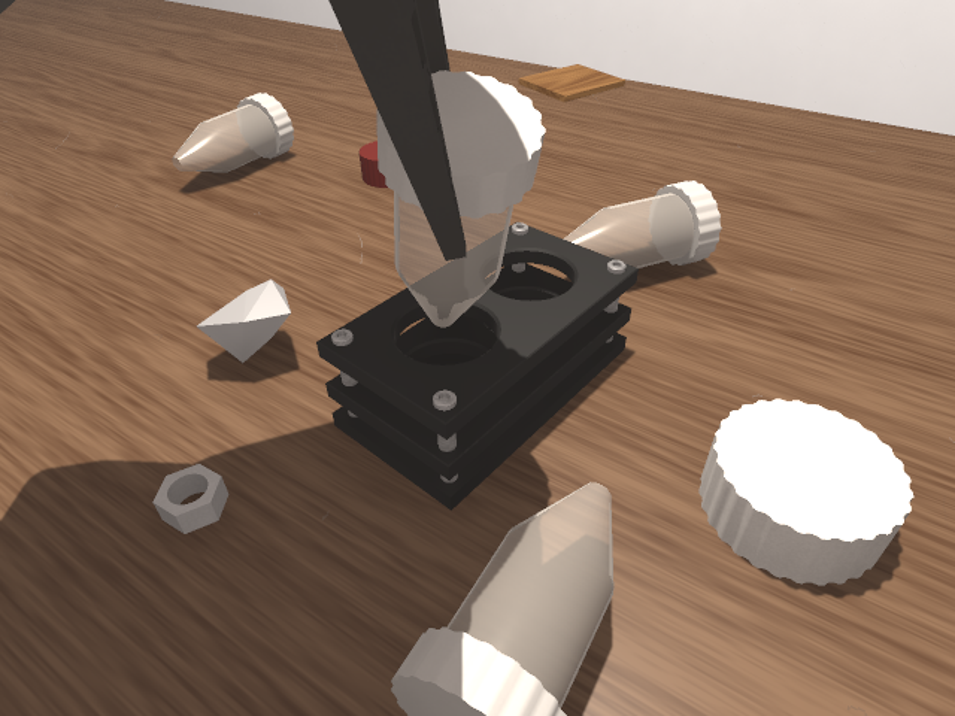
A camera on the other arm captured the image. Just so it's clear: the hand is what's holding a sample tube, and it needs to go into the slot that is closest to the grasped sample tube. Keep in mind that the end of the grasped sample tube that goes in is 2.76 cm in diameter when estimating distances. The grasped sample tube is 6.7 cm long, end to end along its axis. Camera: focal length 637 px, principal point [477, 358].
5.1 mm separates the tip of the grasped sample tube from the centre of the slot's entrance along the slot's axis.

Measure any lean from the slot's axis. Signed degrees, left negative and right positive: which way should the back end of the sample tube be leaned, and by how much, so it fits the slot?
-5°
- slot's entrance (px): [445, 329]
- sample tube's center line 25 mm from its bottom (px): [448, 259]
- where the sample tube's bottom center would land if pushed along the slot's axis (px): [443, 331]
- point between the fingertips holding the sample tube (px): [457, 208]
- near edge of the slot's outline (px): [447, 362]
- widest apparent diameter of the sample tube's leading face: 24 px
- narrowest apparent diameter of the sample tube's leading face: 19 px
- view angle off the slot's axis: 53°
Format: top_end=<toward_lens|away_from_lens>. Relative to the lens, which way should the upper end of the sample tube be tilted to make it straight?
top_end=away_from_lens
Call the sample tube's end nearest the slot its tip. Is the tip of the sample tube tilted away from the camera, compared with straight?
Yes
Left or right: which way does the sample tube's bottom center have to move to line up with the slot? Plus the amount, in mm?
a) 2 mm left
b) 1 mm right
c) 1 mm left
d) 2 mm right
b
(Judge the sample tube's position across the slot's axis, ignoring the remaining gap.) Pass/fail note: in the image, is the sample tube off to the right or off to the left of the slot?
Off to the left
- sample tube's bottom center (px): [442, 317]
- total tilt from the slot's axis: 18°
